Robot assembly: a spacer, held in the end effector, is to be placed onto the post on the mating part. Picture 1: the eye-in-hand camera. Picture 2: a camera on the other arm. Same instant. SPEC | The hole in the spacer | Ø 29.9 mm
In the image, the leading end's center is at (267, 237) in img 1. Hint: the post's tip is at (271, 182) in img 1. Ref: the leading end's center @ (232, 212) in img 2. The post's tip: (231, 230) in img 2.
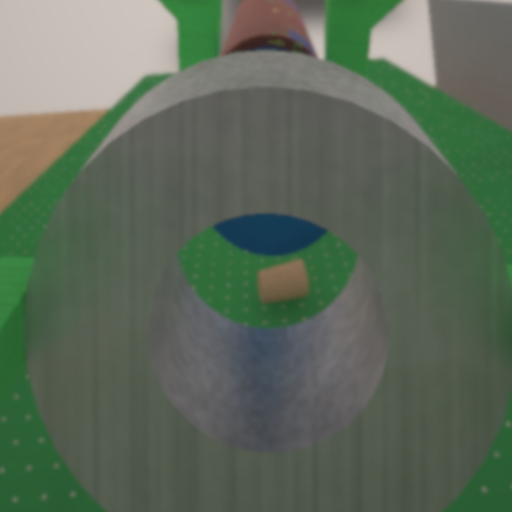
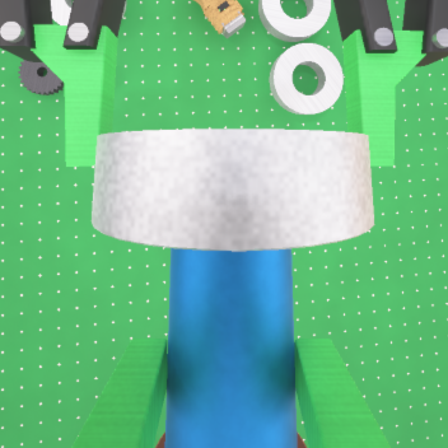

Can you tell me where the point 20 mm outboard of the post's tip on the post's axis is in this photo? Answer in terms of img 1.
(272, 274)

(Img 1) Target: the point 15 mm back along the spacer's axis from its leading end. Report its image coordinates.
(267, 317)

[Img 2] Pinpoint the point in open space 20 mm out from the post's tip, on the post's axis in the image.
(231, 134)

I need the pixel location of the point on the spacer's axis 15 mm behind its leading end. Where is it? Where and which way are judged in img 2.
(232, 148)

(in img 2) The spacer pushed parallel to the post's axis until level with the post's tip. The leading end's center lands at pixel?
(232, 222)

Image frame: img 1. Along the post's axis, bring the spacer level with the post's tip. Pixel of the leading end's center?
(267, 228)

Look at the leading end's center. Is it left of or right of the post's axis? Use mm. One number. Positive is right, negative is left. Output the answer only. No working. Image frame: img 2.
0.4

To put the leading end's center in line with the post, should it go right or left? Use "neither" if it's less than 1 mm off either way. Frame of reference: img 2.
neither

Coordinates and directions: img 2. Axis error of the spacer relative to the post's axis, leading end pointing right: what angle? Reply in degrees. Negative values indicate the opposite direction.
0

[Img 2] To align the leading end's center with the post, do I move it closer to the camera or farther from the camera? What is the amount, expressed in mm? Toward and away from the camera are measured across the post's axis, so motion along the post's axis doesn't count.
closer, 7.7 mm

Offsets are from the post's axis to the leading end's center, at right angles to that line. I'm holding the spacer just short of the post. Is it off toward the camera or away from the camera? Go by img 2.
It's off away from the camera.
